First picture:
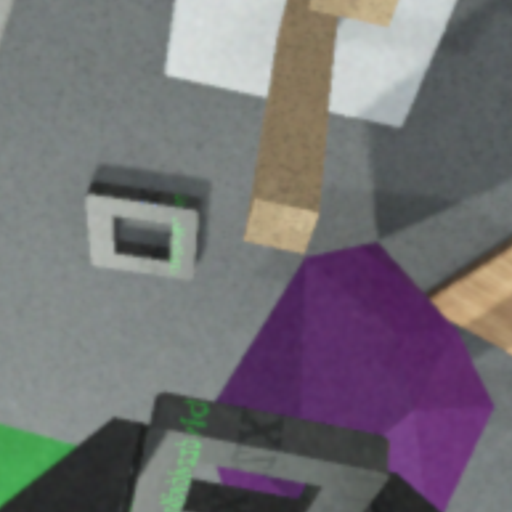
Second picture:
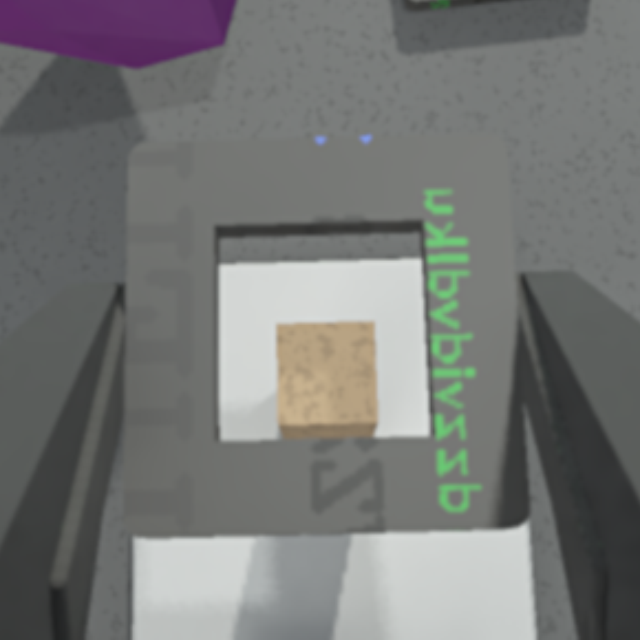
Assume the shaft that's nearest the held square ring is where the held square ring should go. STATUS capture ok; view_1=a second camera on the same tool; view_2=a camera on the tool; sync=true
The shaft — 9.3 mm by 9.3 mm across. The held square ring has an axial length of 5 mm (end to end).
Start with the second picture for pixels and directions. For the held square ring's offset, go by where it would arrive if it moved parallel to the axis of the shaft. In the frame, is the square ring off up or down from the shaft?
down
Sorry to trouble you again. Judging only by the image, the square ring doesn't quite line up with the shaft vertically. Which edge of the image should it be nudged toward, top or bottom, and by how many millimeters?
Top, 2 mm
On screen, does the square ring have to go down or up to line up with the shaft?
Up
